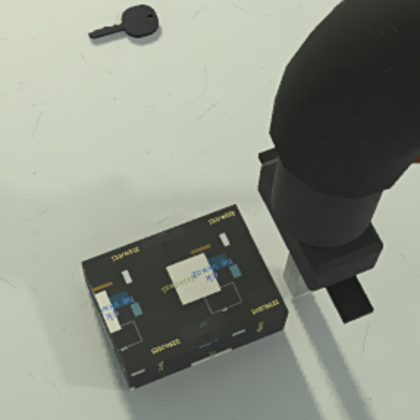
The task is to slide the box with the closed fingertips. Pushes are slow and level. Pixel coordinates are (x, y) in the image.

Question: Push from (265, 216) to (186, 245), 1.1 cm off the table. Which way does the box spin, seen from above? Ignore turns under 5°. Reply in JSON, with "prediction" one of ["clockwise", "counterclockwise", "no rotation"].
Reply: {"prediction": "counterclockwise"}
